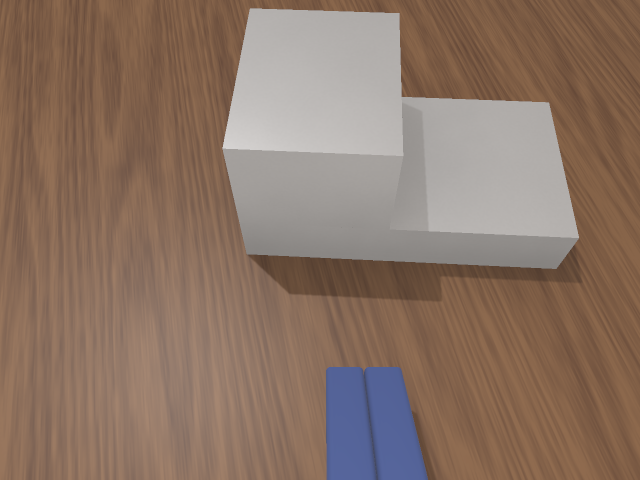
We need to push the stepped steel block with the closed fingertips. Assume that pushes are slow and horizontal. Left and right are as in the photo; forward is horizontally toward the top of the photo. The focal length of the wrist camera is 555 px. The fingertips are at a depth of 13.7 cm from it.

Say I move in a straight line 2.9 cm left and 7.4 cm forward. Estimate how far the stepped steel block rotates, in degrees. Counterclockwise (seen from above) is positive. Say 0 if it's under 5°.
-31

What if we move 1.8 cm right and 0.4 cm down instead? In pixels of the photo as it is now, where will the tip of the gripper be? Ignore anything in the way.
(434, 388)
